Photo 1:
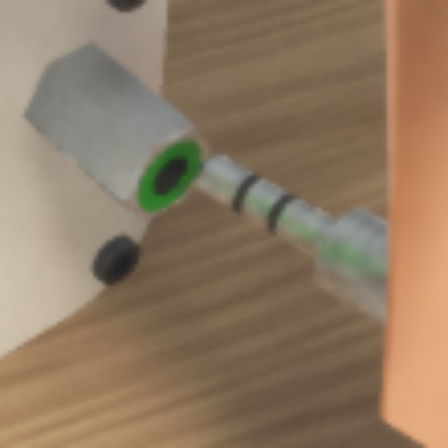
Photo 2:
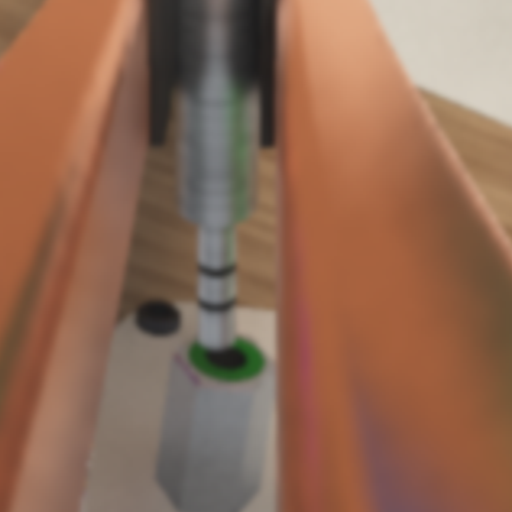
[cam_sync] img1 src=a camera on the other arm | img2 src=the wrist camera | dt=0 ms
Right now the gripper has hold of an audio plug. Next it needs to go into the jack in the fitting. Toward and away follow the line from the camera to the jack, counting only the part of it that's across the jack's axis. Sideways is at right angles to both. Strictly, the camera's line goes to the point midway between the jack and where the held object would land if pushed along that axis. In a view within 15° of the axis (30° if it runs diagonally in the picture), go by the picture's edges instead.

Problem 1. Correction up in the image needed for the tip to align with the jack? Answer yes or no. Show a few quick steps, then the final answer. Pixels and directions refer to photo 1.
Tip at (206, 170), jack at (169, 175)
Gap along the axis ≈ 3.0 mm
Pushed straight in, it lands at (182, 150)
Its miss has a component of 27.6 px up in the image
Scale that way ≈ 11.97 px/mm
Offset = 27.6 / 11.97 = 2.3 mm
Final answer: No

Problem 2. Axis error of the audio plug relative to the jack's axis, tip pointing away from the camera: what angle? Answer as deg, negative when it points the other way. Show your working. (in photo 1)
Tip at (206, 170)
10 mm back along its center line: (302, 225)
If it were straight, that would be at (290, 239)
The difference has a component of 1.0 px away from the camera
At about 5.59 px/mm, that's 1.0 / 5.59 = 0.2 mm
Its back end leans asin(0.2 / 10) = 1° that way, so its tip points towards the camera
Final answer: -1

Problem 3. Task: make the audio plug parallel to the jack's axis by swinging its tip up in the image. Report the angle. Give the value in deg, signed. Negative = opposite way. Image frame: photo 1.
8
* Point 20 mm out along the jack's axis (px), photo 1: (337, 316)
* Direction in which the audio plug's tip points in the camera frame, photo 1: [-0.77, -0.39, 0.50]
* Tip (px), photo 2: (216, 341)
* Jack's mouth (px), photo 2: (226, 357)
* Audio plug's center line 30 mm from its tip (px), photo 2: (217, 33)
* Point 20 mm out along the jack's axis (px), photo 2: (256, 157)
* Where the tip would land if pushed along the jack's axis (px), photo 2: (212, 370)
